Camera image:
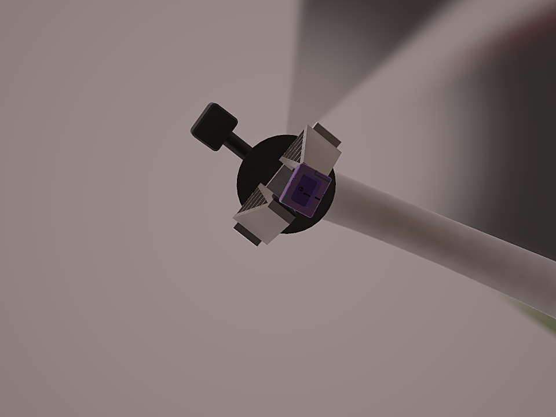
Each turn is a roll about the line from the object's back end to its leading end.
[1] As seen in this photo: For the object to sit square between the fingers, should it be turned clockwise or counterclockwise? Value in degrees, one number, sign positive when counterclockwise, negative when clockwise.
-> -11
